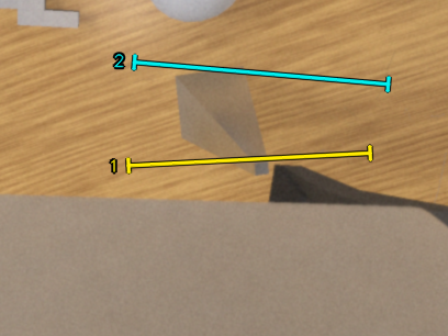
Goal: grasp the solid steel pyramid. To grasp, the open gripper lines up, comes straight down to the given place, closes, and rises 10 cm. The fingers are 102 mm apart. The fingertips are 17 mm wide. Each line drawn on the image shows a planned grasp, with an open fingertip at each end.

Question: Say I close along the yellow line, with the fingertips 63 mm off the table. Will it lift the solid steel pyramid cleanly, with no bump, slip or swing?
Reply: Yes
